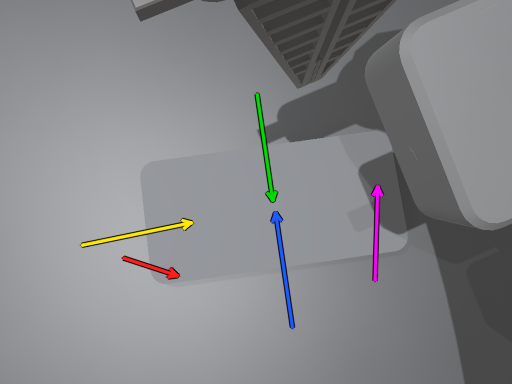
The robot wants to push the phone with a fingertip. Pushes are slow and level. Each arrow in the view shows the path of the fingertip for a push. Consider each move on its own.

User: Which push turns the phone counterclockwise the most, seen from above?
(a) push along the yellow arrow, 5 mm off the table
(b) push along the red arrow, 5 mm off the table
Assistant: (b)
